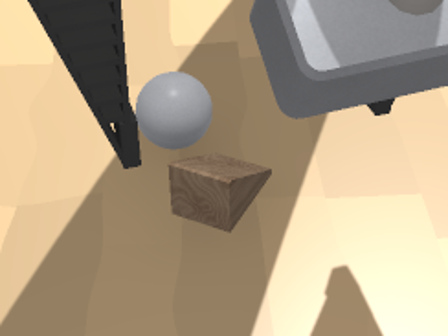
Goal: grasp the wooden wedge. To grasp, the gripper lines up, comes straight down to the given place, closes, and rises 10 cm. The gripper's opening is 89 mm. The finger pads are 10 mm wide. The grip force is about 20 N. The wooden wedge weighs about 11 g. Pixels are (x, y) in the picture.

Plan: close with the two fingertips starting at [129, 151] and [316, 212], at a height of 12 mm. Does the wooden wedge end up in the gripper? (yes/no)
yes
